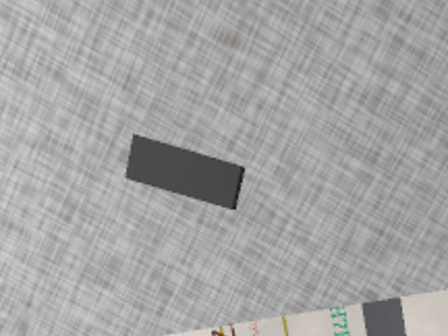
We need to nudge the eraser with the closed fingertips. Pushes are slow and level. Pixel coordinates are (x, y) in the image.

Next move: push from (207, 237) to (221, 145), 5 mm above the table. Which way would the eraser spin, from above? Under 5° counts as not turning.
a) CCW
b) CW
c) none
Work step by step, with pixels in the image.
In the image, it goes mostly up.
The center of mass is at (186, 172).
The push's line passes right of the center of mass.
Pushing up, right of the center of mass, turns it counterclockwise.
Answer: a
